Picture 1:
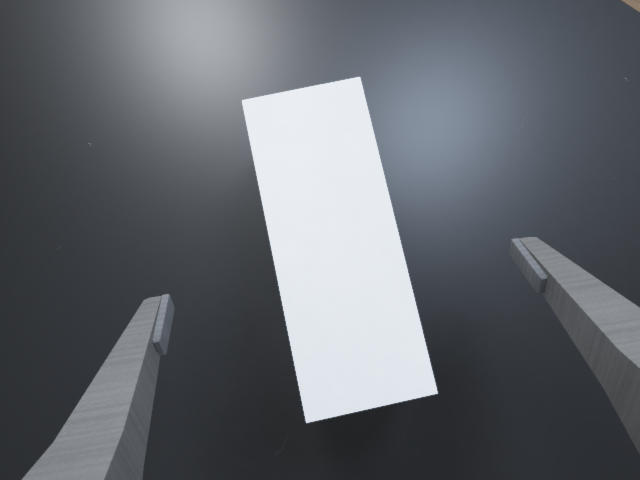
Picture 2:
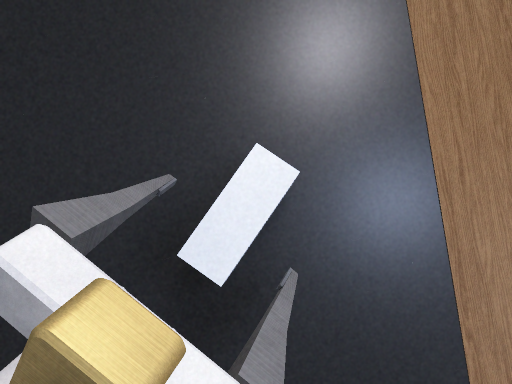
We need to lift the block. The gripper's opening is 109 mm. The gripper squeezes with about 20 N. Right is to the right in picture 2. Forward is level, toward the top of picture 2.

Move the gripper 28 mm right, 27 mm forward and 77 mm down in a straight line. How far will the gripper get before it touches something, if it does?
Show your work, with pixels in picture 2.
Path of the gripper's tip: (231, 225) to (265, 201)
Height above the table: 50 mm to -27 mm
After 55 mm, a finger hits the table at (302, 247).
Answer: About 55 mm
